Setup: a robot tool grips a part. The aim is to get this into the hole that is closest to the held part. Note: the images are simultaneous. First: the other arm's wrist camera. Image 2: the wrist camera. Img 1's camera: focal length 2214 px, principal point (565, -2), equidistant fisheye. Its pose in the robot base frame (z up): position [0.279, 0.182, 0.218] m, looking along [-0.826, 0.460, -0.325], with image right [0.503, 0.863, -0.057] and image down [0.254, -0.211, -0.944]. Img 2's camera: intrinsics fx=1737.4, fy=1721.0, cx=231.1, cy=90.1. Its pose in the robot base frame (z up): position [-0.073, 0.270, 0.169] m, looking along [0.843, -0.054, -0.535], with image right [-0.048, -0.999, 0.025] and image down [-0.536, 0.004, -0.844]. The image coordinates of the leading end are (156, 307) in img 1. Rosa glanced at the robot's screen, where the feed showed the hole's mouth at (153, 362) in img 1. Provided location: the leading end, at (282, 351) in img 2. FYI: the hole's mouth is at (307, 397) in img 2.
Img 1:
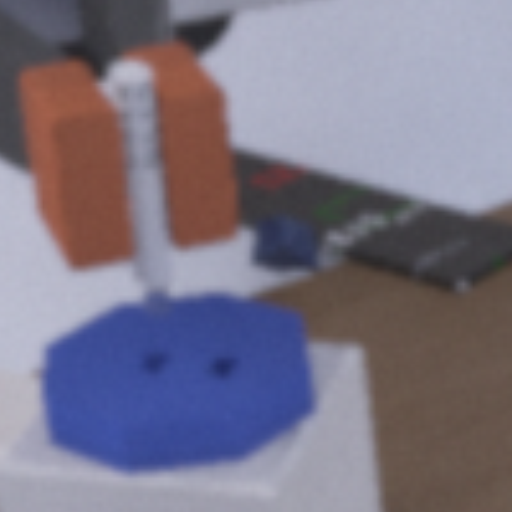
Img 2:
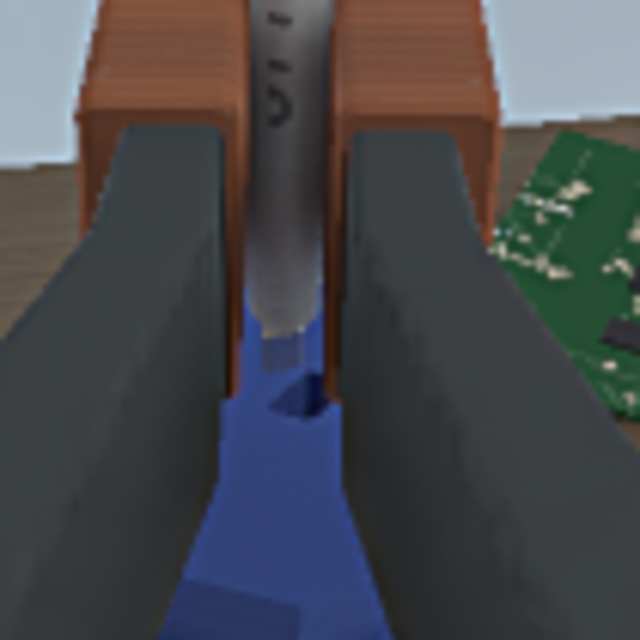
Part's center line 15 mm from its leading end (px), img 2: (286, 178)
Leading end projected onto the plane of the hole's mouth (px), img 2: (279, 420)
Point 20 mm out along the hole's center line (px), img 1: (133, 227)
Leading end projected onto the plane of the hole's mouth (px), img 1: (162, 351)

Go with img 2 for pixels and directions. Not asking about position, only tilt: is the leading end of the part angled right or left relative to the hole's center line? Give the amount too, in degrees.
Right, 1°

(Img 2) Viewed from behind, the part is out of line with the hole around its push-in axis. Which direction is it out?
Counterclockwise
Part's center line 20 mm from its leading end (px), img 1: (140, 171)
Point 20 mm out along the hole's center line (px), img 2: (321, 180)

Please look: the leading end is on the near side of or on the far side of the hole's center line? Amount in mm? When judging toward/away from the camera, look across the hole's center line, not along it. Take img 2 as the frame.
Near side, 2.6 mm

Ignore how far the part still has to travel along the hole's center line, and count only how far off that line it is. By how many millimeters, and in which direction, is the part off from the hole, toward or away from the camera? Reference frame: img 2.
2.6 mm toward the camera

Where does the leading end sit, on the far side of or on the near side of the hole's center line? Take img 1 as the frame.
Far side
